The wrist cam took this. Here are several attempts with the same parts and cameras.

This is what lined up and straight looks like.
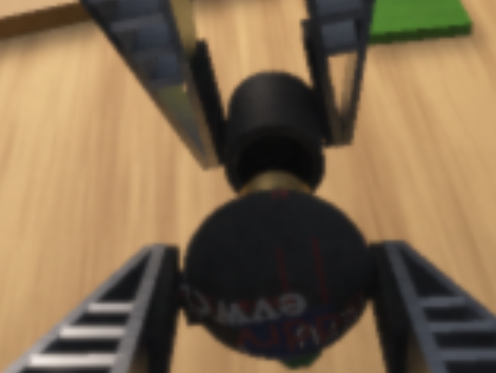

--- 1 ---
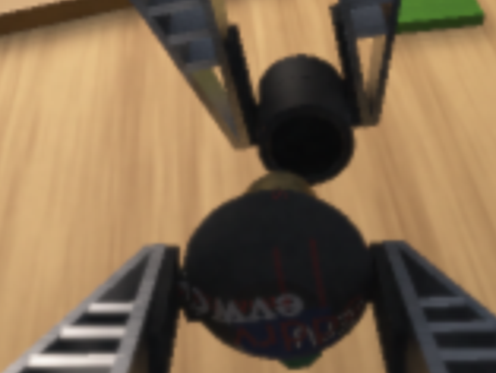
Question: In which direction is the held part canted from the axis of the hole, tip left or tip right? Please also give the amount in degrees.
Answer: Right, 3°
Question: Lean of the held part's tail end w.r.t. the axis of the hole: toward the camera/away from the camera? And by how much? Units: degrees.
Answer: 0°
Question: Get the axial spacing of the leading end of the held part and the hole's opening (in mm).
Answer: 18.0 mm

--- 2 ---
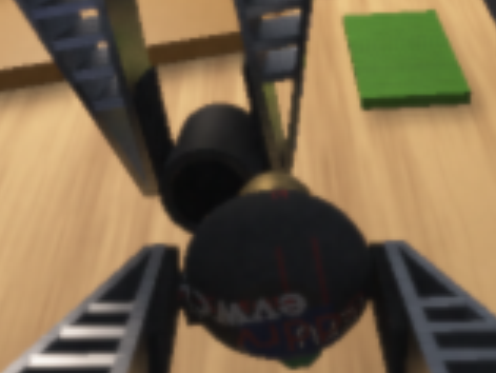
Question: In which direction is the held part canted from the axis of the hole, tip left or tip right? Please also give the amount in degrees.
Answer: Left, 6°
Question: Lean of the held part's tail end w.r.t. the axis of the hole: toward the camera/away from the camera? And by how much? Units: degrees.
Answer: Away, 6°
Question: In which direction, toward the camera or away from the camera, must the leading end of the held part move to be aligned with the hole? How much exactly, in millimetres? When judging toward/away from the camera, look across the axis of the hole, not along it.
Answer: Away, 6.8 mm
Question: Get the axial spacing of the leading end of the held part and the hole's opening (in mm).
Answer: 6.5 mm

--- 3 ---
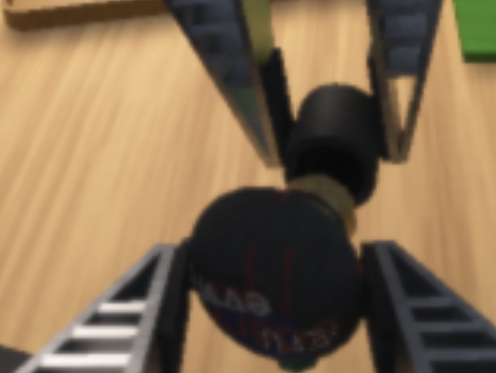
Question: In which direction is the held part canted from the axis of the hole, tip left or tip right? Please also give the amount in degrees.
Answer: Right, 17°
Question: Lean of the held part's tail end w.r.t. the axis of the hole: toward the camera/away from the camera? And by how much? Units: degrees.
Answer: Away, 4°
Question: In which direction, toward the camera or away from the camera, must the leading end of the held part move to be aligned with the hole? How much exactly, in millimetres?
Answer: Away, 10.1 mm
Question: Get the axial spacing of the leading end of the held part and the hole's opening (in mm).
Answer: 21.9 mm

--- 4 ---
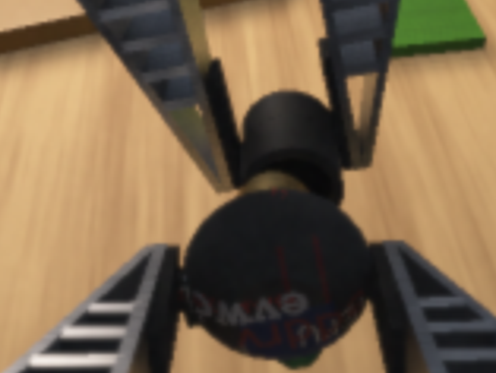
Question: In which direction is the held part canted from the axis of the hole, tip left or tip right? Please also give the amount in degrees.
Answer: Left, 2°
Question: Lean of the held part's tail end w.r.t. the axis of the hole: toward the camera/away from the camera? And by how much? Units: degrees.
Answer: 0°
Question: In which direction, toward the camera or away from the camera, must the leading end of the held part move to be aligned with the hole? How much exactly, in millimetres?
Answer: Away, 1.0 mm
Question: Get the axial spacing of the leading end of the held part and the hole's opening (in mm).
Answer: 3.0 mm

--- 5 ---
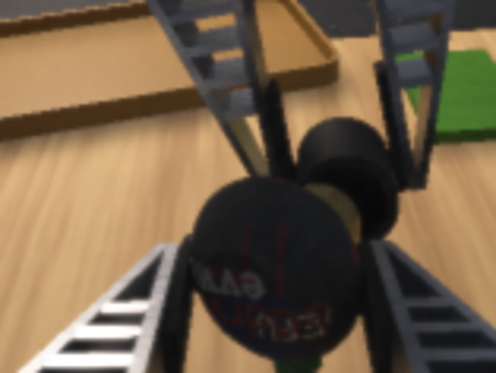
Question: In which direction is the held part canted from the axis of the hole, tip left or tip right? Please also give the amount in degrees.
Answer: Right, 30°
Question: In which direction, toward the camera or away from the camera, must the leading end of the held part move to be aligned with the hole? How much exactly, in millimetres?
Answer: Away, 0.7 mm
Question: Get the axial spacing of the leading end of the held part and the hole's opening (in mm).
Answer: 5.4 mm

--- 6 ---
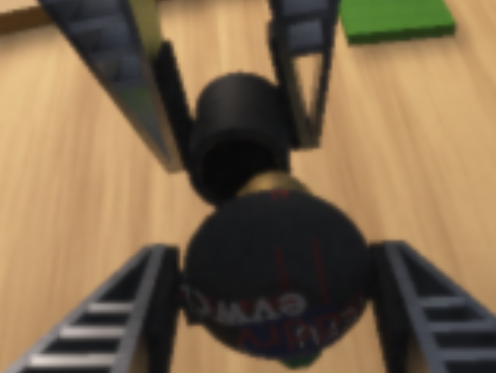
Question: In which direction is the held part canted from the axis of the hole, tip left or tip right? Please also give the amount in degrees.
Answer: 0°
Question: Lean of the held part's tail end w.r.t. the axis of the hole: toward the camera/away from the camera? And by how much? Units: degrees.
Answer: 0°
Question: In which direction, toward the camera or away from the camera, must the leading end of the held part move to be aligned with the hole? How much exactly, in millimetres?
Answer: Toward, 1.9 mm
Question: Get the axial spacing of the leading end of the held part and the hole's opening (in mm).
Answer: 6.1 mm

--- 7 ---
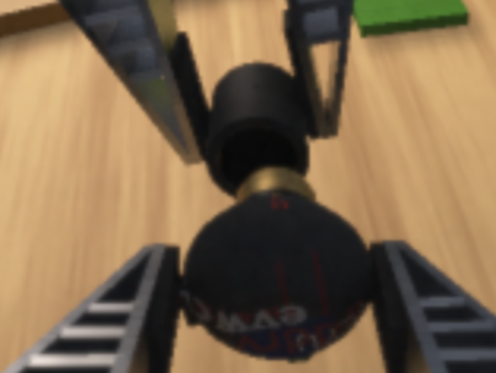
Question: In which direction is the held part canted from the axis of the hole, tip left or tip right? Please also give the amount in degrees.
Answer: 0°
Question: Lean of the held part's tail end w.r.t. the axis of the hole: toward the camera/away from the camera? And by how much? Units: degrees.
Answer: Away, 7°
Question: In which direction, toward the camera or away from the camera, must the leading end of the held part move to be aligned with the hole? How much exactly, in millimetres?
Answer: Toward, 1.8 mm
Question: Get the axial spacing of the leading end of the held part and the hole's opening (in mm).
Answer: 7.5 mm
